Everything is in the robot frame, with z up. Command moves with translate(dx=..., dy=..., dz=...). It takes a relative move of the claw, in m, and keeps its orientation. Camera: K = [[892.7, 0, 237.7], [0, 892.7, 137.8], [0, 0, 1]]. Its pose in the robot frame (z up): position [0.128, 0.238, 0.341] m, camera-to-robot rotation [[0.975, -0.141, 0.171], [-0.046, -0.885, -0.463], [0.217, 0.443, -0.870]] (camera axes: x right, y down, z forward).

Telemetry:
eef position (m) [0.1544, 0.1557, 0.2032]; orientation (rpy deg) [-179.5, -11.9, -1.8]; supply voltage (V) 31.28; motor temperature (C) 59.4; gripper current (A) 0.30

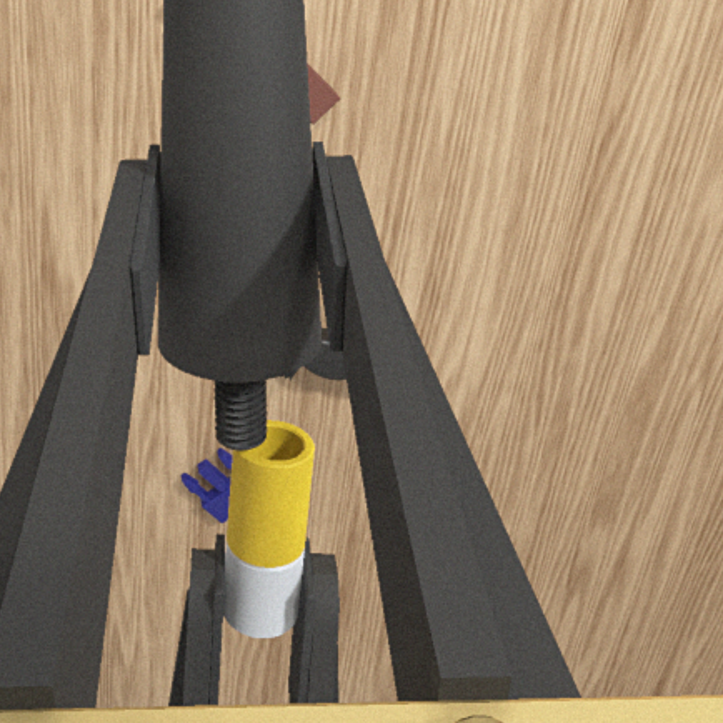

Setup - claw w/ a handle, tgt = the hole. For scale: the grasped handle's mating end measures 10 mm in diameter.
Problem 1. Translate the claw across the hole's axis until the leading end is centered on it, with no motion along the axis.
translate(dx=0.0060, dy=-0.0007, dz=0.0015)
